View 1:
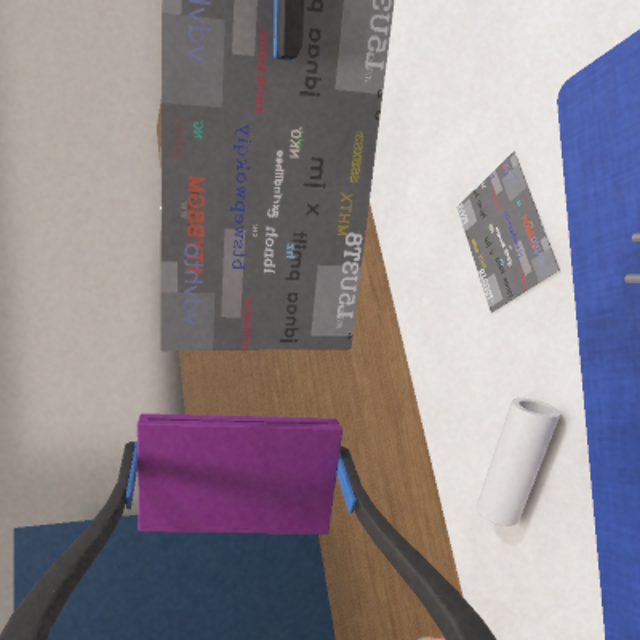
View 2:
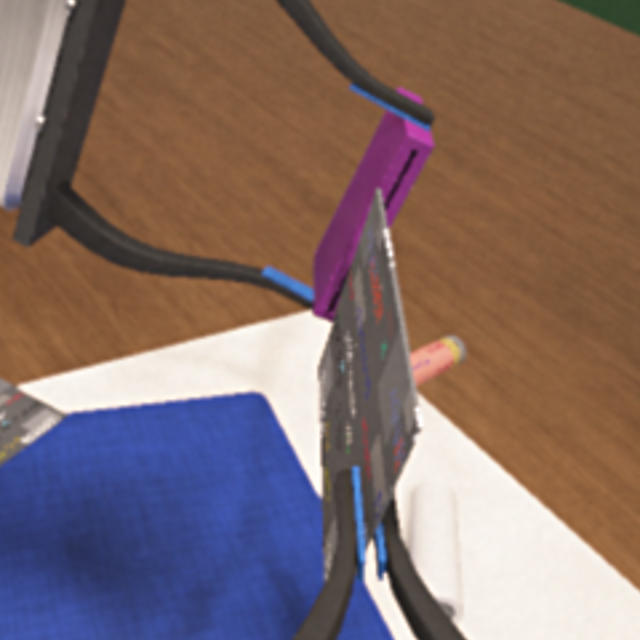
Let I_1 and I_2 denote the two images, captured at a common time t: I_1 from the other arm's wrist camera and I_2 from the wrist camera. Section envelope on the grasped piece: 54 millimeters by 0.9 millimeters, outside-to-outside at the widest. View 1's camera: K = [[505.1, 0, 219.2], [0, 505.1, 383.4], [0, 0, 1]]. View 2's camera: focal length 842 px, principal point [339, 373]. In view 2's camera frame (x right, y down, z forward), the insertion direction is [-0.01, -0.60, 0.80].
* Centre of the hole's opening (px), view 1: [240, 420]
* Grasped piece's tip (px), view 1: [259, 349]
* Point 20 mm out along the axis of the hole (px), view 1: [243, 357]
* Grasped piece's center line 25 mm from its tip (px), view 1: [265, 256]
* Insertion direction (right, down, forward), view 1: [-0.04, 0.94, 0.34]
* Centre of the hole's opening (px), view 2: [369, 236]
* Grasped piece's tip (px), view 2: [346, 283]
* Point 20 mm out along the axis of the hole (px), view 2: [372, 272]
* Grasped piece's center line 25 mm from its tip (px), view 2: [351, 339]
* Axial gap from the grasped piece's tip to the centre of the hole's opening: 24.0 mm
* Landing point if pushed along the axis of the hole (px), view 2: [345, 239]
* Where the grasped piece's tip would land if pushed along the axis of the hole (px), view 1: [253, 429]

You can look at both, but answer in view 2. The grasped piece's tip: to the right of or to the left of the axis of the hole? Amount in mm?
6.8 mm left

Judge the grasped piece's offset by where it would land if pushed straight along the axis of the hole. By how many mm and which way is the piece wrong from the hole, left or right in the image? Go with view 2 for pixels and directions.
6.8 mm left

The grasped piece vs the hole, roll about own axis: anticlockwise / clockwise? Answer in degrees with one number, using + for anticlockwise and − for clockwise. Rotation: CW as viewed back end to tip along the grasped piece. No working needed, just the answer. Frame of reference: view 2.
9

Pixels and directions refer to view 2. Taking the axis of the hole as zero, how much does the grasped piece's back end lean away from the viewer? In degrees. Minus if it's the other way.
1

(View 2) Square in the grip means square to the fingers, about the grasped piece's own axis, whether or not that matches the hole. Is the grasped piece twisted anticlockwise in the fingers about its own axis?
No
